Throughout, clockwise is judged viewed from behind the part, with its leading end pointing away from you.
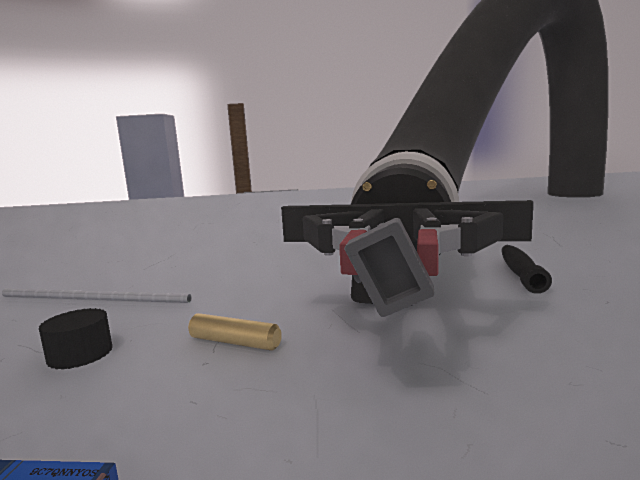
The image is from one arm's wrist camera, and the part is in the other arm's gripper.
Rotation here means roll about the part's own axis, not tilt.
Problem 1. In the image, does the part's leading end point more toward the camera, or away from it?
Toward
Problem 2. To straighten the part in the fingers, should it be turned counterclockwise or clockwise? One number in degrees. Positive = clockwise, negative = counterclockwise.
-26
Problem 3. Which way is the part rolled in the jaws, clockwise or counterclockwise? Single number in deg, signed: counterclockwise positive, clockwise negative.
-26
